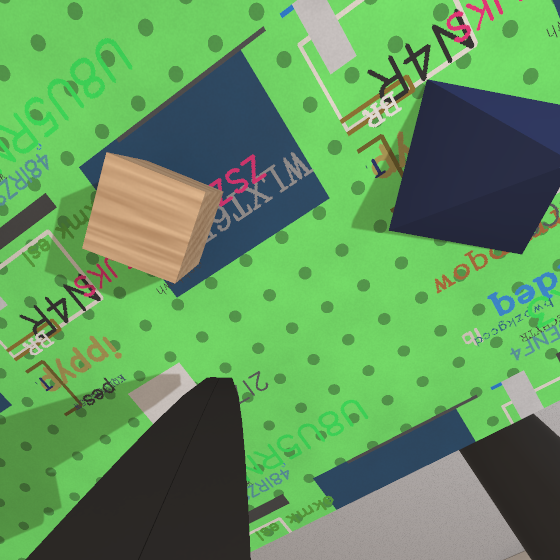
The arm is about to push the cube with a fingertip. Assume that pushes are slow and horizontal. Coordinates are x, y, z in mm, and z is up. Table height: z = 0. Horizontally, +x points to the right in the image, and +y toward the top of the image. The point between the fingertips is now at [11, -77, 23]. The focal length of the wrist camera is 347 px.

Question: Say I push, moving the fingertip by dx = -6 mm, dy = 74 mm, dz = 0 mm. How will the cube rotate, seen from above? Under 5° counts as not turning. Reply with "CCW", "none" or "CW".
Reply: CCW

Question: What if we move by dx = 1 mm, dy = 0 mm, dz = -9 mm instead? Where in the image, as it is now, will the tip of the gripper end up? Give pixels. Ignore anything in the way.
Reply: [228, 368]

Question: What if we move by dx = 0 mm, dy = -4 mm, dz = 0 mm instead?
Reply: [221, 390]
